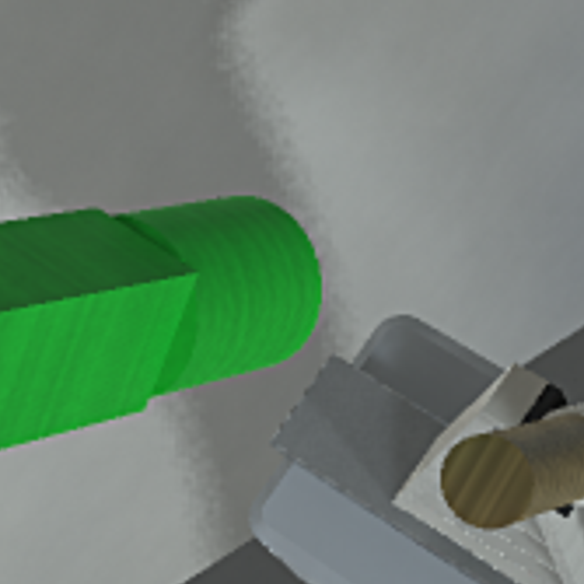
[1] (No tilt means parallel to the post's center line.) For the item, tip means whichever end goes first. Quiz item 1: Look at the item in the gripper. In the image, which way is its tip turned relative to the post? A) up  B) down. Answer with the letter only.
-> A
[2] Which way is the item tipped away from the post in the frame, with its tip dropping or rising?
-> rising
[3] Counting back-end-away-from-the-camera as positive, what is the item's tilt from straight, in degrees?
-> 12 degrees
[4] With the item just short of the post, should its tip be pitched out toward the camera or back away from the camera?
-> Back away from the camera
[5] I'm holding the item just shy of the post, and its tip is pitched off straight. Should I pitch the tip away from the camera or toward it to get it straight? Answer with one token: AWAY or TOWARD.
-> AWAY
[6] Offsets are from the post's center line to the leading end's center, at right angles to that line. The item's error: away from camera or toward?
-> Away from the camera.
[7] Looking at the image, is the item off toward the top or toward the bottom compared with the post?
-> It's off toward the top of the image.
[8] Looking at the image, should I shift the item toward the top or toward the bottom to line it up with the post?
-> Shift it toward the bottom of the image.
